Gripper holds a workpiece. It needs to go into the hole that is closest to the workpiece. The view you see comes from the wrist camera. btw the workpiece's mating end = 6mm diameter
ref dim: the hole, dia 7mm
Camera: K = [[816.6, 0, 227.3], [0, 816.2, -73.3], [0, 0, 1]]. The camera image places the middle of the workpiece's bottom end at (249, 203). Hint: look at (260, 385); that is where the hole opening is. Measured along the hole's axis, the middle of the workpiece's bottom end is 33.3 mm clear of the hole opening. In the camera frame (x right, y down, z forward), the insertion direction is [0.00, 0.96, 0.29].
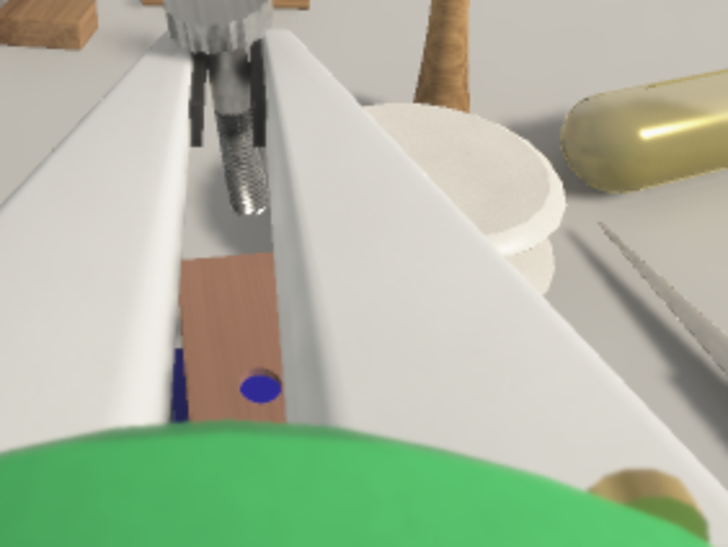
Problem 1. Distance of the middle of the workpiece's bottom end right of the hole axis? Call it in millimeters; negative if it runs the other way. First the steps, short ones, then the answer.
Lower end at (249, 203), hole at (260, 385)
Gap along the axis ≈ 33.3 mm
Pushed straight in, it lands at (247, 375)
Its miss has a component of 12.8 px left
Scale that way ≈ 6.09 px/mm
Offset = 12.8 / 6.09 = 2.1 mm
Answer: -2.1
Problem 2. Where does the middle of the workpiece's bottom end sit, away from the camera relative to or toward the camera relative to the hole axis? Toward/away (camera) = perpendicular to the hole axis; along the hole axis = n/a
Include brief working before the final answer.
Lower end at (249, 203), hole at (260, 385)
Gap along the axis ≈ 33.3 mm
Pushed straight in, it lands at (247, 375)
Its miss has a component of 9.0 px away from the camera
Scale that way ≈ 5.0 px/mm
Offset = 9.0 / 5.0 = 1.8 mm
Answer: away
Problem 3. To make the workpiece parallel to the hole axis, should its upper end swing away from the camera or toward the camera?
away
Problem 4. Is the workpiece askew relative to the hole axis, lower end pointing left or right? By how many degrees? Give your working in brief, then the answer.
Lower end at (249, 203)
30 mm back along its center line: (224, 43)
If it were straight, that would be at (250, 22)
The difference has a component of 25.3 px left
At about 7.15 px/mm, that's 25.3 / 7.15 = 3.5 mm
Its upper end leans asin(3.5 / 30) = 7° that way, so its lower end points right
Answer: right, 7°
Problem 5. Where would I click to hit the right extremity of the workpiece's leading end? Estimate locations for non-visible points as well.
(268, 201)
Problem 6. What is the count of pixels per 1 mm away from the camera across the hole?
5.1
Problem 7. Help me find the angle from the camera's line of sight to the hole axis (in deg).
44°
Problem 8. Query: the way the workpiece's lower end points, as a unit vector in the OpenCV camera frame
[0.13, 0.88, 0.46]
